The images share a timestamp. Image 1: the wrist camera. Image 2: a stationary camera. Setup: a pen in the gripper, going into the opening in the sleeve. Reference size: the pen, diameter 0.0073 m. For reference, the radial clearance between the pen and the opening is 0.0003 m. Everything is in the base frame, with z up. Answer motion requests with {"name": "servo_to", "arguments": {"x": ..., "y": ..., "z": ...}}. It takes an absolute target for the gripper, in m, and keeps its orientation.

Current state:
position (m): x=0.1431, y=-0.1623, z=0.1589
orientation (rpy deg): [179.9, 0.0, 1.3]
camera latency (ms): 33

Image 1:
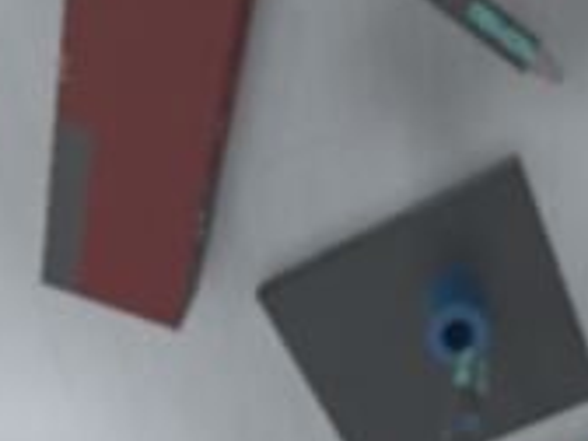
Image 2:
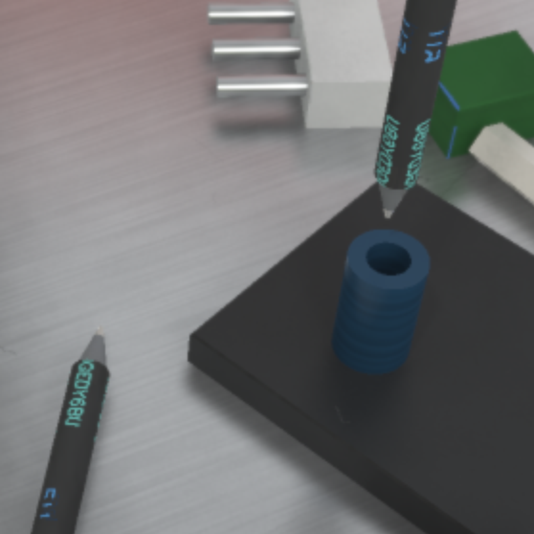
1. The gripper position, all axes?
x=0.1431, y=-0.1623, z=0.1589
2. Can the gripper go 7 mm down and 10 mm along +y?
{"name": "servo_to", "arguments": {"x": 0.1431, "y": -0.1523, "z": 0.1519}}
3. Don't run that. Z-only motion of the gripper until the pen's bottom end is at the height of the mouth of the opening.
{"name": "servo_to", "arguments": {"x": 0.1431, "y": -0.1623, "z": 0.1508}}
